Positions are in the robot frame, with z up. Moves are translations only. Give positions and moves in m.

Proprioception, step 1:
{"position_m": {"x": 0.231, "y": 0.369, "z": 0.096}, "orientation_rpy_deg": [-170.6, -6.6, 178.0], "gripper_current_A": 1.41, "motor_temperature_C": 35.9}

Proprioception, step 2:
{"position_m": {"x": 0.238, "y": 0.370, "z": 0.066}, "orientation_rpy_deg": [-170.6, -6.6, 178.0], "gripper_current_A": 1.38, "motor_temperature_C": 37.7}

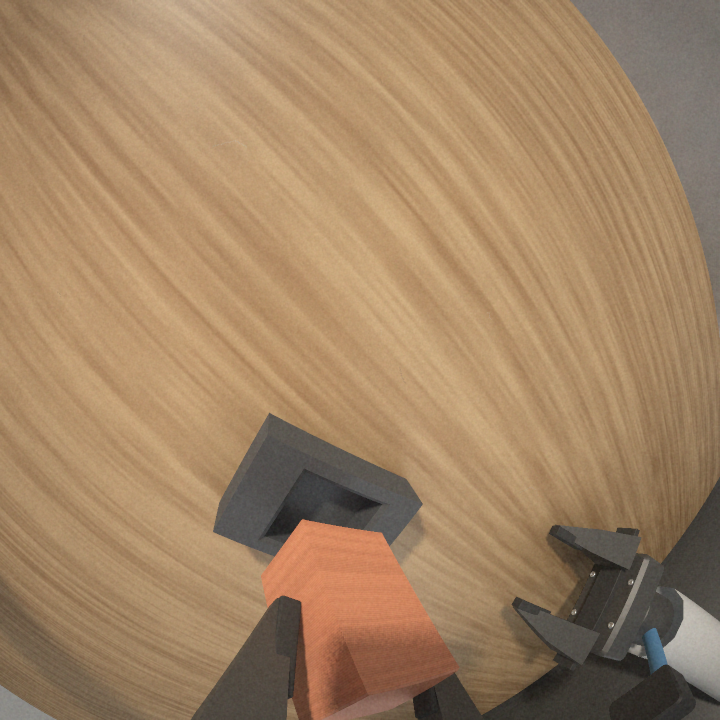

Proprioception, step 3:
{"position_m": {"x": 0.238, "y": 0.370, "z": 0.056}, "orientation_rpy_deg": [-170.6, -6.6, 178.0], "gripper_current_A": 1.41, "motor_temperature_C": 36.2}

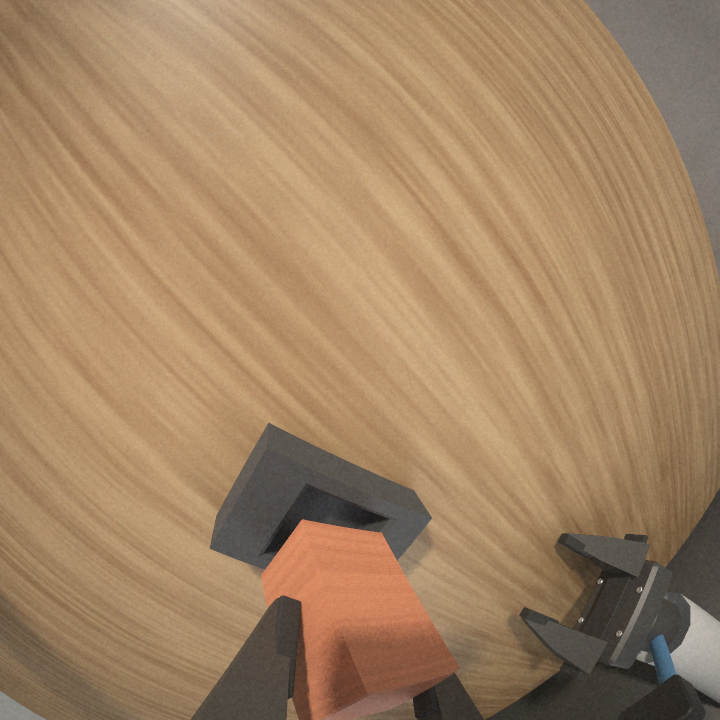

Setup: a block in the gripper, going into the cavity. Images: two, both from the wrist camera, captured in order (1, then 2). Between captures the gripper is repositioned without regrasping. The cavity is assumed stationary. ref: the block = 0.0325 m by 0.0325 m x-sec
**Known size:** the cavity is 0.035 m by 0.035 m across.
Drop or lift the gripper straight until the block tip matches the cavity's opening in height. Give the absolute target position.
{"x": 0.238, "y": 0.370, "z": 0.049}
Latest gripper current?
1.41 A
